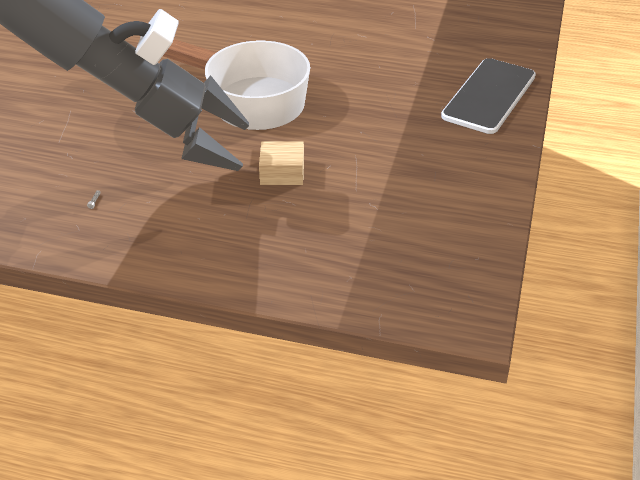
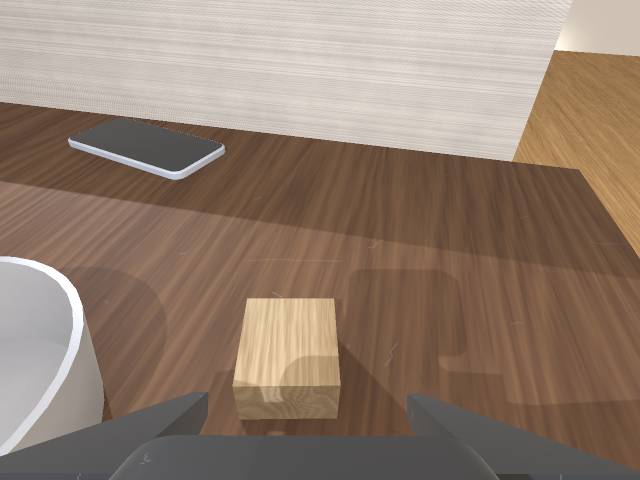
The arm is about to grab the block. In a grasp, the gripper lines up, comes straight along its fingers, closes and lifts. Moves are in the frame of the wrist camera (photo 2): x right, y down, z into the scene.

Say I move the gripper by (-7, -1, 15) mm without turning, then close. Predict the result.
The fingers miss it, and close on air.

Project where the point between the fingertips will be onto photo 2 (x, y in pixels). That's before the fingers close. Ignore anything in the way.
(291, 384)

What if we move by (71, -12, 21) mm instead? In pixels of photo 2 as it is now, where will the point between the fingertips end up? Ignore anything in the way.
(489, 351)
